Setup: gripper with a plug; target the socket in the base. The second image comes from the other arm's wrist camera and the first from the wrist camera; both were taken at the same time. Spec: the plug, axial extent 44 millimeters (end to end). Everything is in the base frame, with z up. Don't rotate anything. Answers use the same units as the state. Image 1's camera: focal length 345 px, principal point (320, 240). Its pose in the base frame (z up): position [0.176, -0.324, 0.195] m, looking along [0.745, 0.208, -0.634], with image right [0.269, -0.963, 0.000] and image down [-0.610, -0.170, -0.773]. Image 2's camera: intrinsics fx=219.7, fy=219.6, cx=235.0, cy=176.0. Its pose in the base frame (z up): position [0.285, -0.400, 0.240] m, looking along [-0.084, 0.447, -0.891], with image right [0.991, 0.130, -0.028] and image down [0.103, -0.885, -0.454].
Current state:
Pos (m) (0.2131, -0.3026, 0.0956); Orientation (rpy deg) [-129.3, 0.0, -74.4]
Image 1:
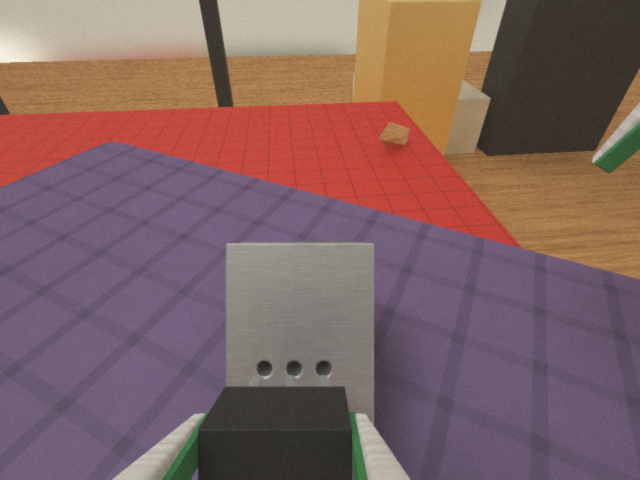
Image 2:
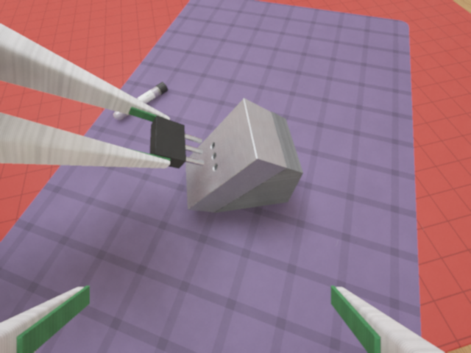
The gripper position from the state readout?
(0.2131, -0.3026, 0.0956)
